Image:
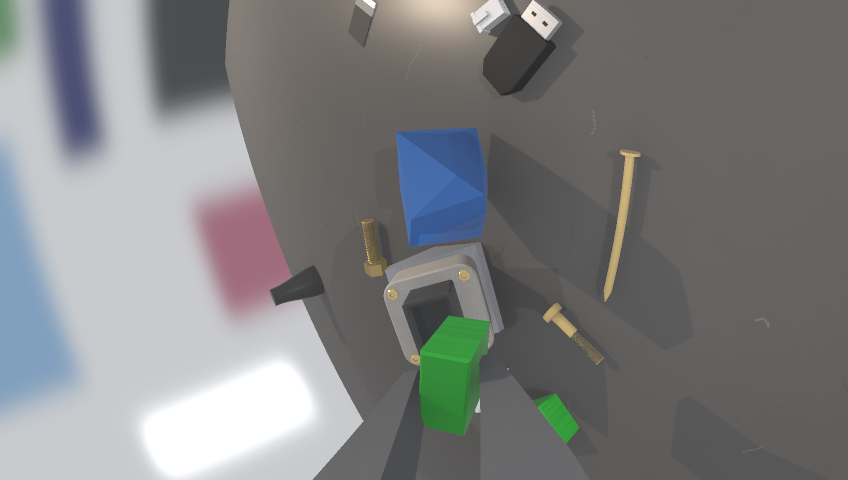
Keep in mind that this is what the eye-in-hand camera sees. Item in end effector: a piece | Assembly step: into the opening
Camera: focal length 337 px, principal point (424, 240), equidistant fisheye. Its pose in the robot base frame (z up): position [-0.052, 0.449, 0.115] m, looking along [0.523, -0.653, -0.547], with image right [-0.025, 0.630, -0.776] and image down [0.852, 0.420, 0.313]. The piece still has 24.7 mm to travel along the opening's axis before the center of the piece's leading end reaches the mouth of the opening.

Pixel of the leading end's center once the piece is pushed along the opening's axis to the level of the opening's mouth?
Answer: (467, 324)
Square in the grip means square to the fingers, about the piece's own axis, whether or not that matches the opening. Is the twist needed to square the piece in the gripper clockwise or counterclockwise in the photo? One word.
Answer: counterclockwise
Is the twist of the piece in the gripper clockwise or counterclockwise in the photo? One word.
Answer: clockwise
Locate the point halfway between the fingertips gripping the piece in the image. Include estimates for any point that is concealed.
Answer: (453, 375)
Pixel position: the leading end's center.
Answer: (467, 353)
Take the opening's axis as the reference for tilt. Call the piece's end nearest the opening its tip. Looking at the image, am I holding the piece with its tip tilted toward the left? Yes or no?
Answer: No
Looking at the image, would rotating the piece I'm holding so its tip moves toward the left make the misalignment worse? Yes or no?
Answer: No
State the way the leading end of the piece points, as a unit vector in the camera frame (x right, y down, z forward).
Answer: [0.36, -0.16, 0.92]
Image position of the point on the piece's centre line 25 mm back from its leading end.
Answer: (444, 394)
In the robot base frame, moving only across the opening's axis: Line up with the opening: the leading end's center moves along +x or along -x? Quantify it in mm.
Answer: +x, 6 mm
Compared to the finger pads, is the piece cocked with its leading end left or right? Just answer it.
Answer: right
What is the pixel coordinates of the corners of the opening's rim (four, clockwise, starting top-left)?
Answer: (410, 309), (445, 300), (463, 358), (430, 366)
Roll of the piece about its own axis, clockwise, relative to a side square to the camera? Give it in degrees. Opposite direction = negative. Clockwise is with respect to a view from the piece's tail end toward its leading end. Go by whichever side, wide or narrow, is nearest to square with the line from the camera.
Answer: -21
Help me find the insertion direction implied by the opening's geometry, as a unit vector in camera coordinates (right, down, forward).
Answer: [0.13, -0.16, 0.98]
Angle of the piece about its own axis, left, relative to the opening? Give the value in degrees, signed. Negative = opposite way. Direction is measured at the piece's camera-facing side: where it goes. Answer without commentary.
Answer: -19
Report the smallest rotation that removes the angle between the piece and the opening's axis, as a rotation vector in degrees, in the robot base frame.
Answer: [-13, -5, -3]
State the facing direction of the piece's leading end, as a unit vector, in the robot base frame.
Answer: [0.33, -0.44, -0.83]
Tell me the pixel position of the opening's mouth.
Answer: (437, 335)
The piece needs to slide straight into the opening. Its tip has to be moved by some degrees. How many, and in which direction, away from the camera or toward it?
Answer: 2 degrees, away from the camera.
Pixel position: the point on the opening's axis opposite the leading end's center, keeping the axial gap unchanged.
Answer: (430, 365)
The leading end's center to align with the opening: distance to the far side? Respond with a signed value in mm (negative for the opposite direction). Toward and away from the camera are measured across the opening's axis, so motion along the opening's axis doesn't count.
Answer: +6
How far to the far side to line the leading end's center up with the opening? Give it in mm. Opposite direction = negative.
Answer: +6
